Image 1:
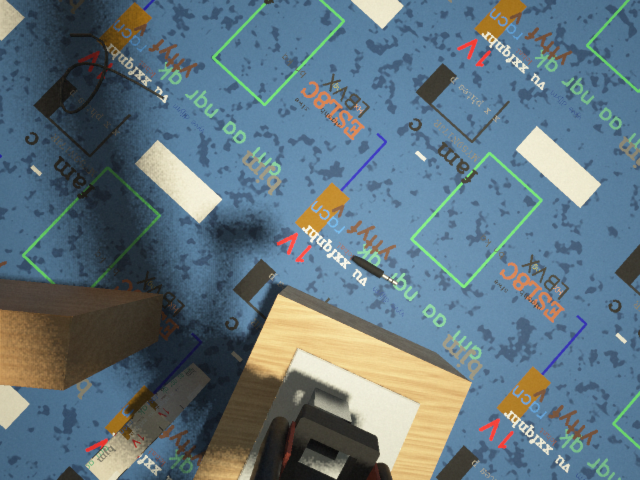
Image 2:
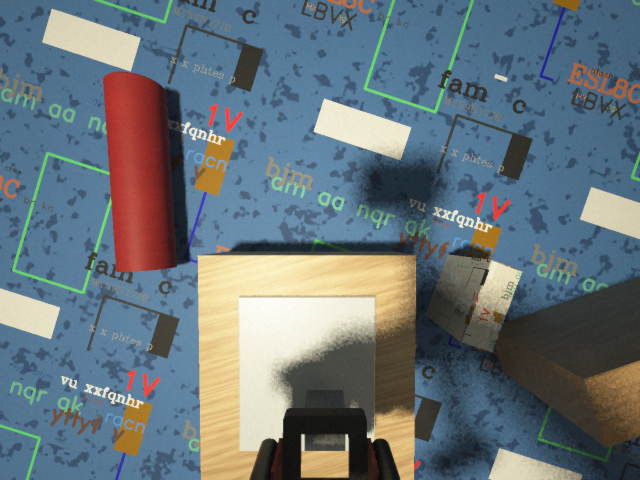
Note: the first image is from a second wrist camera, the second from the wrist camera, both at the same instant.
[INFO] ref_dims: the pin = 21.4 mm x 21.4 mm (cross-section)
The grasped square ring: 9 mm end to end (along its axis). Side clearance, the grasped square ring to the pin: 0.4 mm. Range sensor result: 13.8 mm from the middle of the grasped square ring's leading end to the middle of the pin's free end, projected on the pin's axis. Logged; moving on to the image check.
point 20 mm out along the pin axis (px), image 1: (325,460)
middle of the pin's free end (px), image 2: (324,431)
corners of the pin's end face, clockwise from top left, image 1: (314,405), (351,422), (334,460), (297,443)
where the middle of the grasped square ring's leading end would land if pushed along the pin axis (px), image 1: (324,432)

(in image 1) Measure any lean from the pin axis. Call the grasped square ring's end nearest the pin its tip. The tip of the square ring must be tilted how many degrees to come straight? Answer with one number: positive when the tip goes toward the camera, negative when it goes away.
-10°

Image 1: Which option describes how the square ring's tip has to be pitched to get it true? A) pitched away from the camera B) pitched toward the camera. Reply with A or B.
A
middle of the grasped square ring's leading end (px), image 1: (324,451)
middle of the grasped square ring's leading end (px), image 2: (324,451)
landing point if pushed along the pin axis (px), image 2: (324,431)
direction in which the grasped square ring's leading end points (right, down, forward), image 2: [0.00, 0.16, 0.99]

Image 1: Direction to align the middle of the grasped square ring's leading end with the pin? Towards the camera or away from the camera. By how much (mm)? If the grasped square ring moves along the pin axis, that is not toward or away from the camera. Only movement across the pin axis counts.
0 mm
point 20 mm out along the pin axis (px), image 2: (324,461)
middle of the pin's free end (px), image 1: (324,432)
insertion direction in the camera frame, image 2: [0.00, -0.03, 1.00]
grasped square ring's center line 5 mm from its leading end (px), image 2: (324,457)
